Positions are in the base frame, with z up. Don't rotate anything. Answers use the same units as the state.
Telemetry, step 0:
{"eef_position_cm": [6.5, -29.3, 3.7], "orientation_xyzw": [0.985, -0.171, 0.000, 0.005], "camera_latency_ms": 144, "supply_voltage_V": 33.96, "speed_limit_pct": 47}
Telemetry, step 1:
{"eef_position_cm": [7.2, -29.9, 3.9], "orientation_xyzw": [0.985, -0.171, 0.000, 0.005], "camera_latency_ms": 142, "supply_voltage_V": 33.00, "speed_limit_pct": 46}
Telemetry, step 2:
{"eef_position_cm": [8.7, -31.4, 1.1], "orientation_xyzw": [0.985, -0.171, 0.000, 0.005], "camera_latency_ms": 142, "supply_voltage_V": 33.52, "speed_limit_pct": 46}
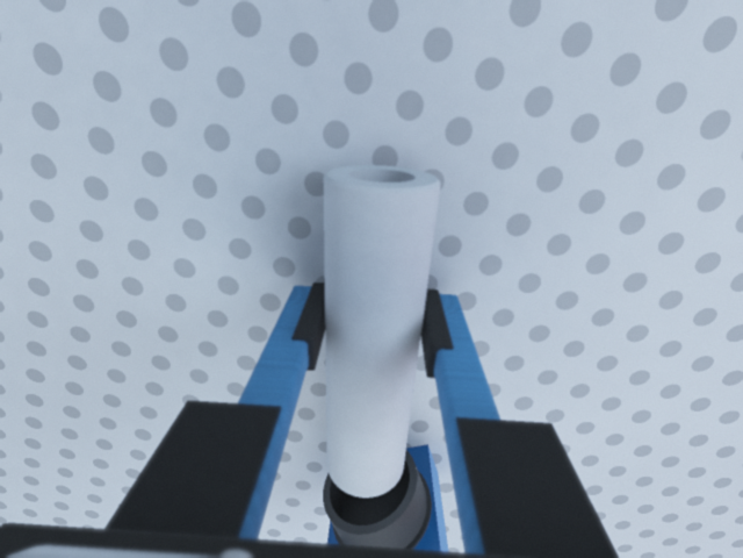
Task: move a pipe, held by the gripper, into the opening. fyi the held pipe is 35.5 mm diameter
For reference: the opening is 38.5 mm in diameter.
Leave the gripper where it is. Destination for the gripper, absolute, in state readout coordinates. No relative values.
[8.7, -31.4, 1.1]
